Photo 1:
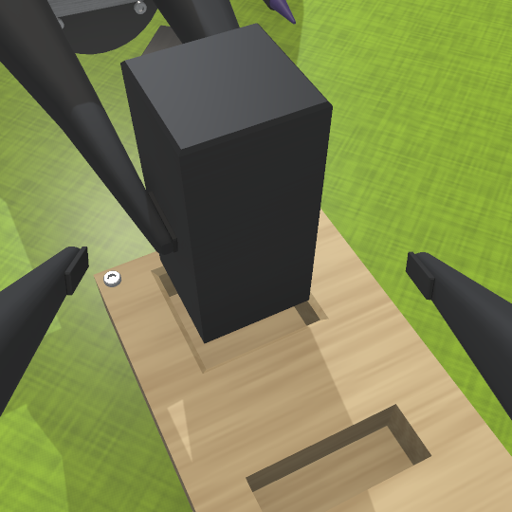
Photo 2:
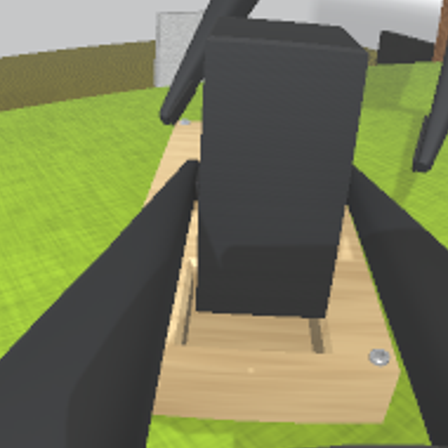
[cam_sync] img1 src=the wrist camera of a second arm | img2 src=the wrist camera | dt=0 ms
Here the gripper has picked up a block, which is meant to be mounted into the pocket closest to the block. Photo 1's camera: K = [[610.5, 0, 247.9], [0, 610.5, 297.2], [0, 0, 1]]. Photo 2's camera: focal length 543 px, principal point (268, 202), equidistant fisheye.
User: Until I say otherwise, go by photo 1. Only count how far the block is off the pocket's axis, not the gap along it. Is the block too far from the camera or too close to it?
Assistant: Too close to the camera, by 0.7 mm.
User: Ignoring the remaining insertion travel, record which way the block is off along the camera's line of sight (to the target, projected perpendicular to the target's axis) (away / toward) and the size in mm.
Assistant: Toward, 0.7 mm
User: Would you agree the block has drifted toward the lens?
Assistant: Yes
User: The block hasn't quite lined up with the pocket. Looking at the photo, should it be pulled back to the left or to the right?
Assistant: It should be pulled back to the right.
